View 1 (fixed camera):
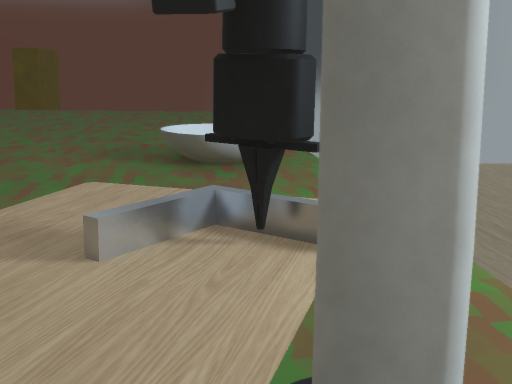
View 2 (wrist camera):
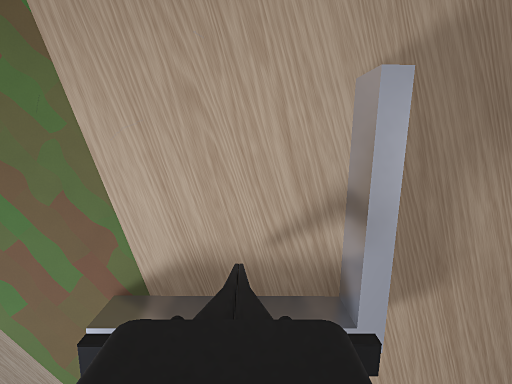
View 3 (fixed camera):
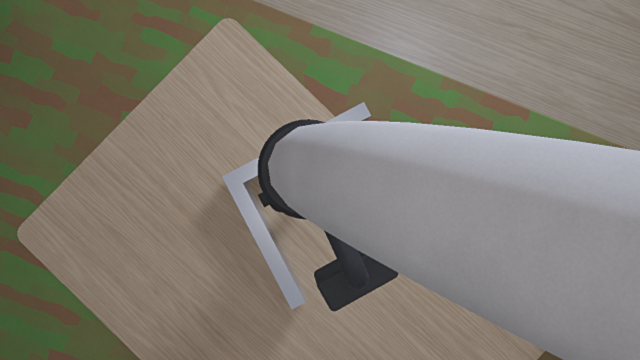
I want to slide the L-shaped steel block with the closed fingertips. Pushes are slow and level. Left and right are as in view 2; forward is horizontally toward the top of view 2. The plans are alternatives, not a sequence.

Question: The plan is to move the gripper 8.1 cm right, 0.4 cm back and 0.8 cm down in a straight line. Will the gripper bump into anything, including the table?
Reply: Yes

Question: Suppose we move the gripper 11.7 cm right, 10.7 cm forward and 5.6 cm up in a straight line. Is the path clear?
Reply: Yes

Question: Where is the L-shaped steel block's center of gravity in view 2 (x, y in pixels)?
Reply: (296, 269)

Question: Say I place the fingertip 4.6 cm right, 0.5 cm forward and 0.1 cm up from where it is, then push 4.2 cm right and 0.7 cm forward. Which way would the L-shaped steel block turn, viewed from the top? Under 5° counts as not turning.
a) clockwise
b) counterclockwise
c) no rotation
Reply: c

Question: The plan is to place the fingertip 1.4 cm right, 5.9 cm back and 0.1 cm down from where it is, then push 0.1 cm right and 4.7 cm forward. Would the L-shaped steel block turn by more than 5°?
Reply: Yes

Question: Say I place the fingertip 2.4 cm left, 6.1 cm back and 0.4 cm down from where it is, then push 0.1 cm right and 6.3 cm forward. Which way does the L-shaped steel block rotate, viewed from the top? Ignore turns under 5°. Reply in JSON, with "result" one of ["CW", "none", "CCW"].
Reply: {"result": "CW"}

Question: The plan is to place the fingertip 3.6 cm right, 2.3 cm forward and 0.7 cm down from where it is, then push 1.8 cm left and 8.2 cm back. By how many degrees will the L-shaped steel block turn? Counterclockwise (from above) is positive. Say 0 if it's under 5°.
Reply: 0

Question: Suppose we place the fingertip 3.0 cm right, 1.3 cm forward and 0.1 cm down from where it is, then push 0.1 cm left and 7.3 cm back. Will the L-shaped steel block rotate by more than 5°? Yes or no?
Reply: No

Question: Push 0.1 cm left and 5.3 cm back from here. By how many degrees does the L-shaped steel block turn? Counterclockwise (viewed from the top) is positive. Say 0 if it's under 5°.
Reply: 11

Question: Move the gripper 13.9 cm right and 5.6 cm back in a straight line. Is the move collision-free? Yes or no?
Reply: No

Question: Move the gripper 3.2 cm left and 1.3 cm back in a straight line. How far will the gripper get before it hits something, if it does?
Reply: All the way

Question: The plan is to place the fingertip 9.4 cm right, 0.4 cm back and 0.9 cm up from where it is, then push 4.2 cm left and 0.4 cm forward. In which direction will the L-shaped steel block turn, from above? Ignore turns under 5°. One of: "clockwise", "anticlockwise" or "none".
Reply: none

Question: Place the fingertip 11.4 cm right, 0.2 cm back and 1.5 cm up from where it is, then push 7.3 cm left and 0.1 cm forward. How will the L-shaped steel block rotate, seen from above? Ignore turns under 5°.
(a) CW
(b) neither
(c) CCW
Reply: b

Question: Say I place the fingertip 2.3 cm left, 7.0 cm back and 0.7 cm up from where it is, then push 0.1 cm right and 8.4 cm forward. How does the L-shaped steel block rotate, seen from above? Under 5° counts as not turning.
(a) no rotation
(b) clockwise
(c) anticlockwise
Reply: b

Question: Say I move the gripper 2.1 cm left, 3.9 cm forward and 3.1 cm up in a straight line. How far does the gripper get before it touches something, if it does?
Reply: All the way

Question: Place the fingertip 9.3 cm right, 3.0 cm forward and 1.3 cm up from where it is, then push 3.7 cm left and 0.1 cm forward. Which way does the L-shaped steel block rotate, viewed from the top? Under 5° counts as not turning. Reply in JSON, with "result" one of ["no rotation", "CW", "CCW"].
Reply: {"result": "CCW"}
